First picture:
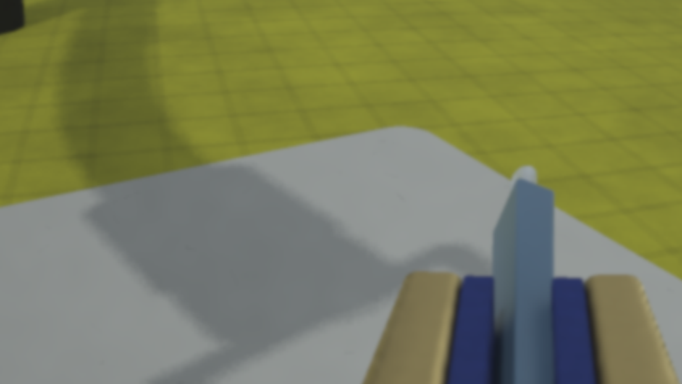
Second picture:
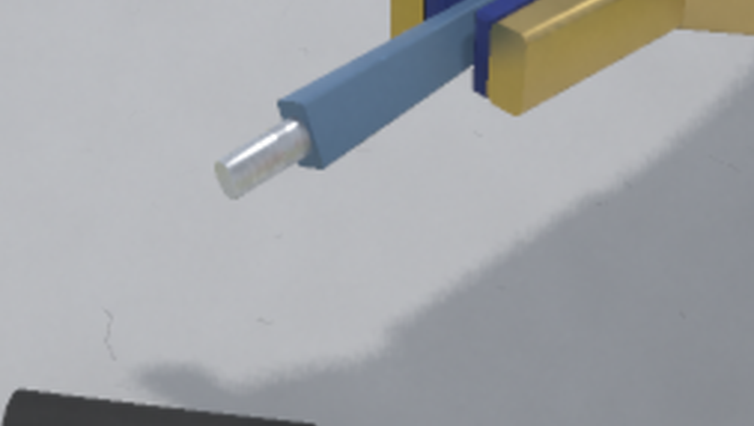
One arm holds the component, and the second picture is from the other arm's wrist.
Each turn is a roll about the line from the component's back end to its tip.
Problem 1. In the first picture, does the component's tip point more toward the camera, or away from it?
away
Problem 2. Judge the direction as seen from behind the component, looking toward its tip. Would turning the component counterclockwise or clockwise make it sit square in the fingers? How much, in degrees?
counterclockwise, 22 degrees
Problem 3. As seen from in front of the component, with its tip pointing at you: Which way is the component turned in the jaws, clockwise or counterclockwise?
counterclockwise
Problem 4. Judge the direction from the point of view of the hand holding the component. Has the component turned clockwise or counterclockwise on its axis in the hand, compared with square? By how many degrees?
clockwise, 22 degrees
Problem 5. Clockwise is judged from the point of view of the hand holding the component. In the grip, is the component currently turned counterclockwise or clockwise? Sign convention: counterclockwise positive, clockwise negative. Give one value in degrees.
-22
